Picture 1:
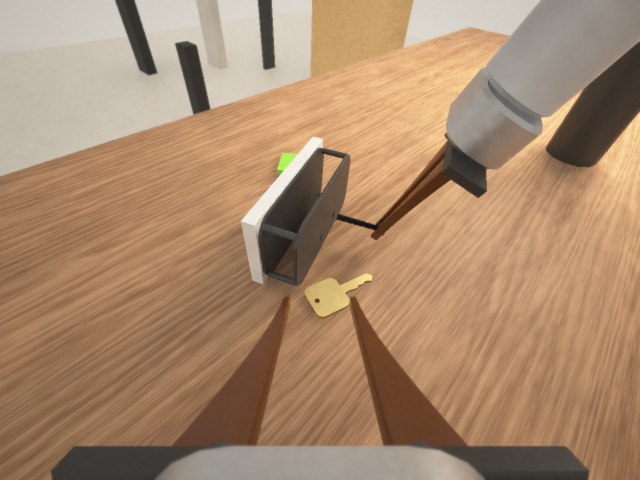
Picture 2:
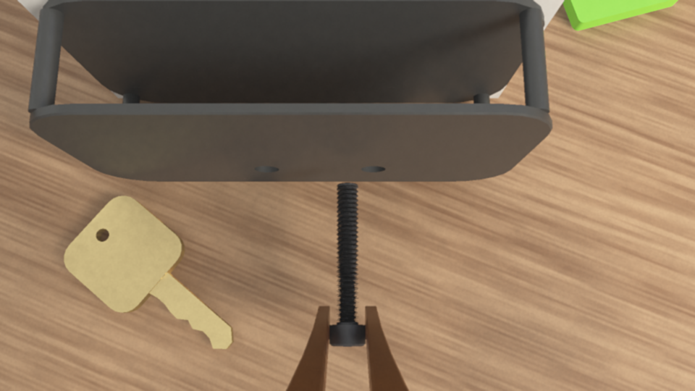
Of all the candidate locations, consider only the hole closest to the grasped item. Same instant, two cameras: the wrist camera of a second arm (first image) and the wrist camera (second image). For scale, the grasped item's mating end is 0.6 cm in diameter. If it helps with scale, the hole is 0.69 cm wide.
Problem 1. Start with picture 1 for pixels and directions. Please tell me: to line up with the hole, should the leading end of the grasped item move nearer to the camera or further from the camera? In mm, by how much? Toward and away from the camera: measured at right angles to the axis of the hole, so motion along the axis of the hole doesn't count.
Further, 9.6 mm
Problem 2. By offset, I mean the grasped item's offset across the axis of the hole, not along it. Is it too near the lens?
Yes
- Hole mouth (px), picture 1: (333, 214)
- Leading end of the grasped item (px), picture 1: (337, 216)
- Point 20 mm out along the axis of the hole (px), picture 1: (354, 221)
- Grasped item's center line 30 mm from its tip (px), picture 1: (371, 226)
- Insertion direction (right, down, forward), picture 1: [-0.93, -0.29, 0.22]
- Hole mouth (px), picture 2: (373, 169)
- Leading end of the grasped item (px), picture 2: (347, 184)
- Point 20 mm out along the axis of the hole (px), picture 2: (374, 239)
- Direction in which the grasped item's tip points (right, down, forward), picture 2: [0.00, -0.98, 0.21]
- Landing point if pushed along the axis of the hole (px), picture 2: (347, 163)
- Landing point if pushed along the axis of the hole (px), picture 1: (331, 214)
